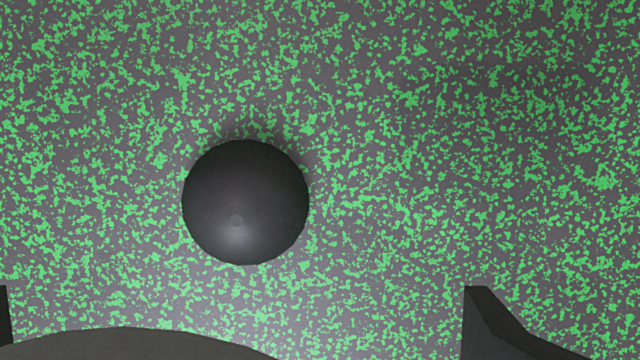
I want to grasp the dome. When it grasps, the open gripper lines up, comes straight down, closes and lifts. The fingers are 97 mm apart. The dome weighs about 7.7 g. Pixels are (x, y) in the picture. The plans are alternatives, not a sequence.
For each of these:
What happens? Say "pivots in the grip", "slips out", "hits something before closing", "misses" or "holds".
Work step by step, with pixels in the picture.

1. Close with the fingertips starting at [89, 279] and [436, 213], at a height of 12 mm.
Way in: clear.
The fingers overlap it by 7 mm from their tips.
They meet a corner or a slope.
That's too steep for friction to hold.
Answer: slips out

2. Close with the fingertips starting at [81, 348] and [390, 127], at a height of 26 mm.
Way in: clear.
Between the pads: nothing. They close 8 mm short of it.
Answer: misses
